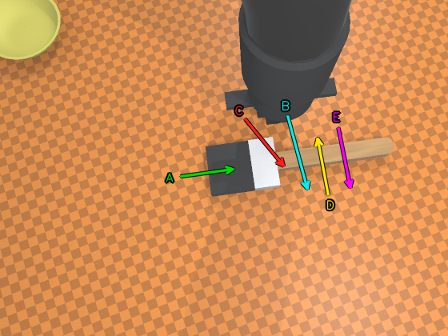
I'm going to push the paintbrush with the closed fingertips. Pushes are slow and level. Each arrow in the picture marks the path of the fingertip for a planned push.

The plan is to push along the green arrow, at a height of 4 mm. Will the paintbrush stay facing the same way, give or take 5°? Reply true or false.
true
